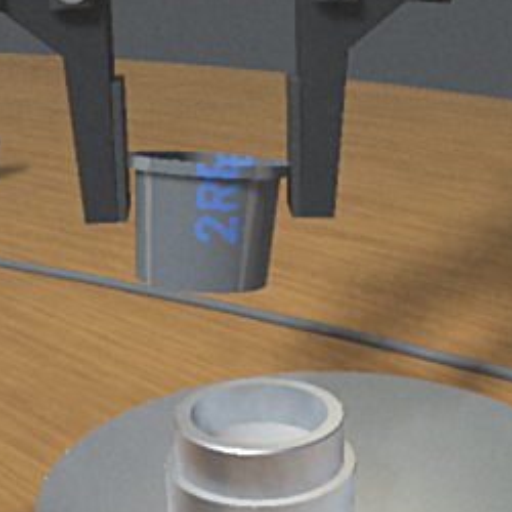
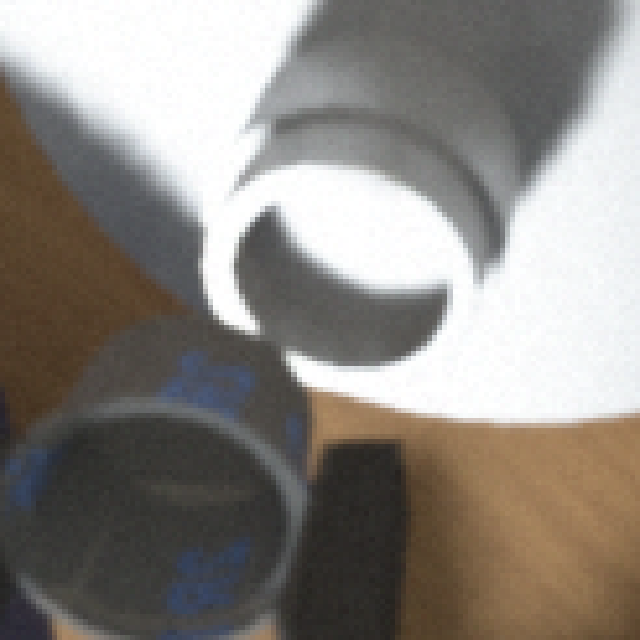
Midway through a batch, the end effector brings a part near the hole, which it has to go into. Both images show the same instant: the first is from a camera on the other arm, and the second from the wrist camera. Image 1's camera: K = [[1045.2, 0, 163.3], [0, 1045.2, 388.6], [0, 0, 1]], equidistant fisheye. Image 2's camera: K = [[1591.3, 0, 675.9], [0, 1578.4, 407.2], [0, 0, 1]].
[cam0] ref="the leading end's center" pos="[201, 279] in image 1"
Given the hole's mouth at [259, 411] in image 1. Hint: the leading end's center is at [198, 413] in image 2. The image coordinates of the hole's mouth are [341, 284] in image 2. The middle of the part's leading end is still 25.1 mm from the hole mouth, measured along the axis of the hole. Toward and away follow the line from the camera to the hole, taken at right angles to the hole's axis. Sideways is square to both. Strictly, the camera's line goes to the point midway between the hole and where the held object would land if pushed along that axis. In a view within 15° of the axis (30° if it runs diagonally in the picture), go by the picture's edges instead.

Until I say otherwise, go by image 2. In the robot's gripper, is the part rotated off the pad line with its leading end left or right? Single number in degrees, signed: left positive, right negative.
5
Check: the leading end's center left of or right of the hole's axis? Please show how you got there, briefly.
Leading end at [198, 413], hole at [341, 284]
Gap along the axis ≈ 25.1 mm
Pushed straight in, it lands at [257, 276]
Its miss has a component of 81.1 px left
Scale that way ≈ 9.19 px/mm
Offset = 81.1 / 9.19 = 8.8 mm
=> left
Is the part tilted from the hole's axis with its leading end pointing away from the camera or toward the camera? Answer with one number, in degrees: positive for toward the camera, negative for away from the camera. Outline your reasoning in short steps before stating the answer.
Leading end at [198, 413]
20 mm back along its center line: [159, 527]
If it were straight, that would be at [140, 550]
The difference has a component of 25.4 px toward the camera
At about 7.83 px/mm, that's 25.4 / 7.83 = 3.2 mm
Its tail end leans asin(3.2 / 20) = 9° that way, so its leading end points away from the camera
=> -9
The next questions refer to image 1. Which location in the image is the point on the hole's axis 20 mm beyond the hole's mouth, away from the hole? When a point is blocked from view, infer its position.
[256, 306]
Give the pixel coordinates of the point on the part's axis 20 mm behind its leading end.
[208, 163]
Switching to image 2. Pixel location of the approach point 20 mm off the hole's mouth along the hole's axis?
[304, 391]
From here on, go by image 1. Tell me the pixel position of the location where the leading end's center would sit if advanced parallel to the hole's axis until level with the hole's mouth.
[207, 412]
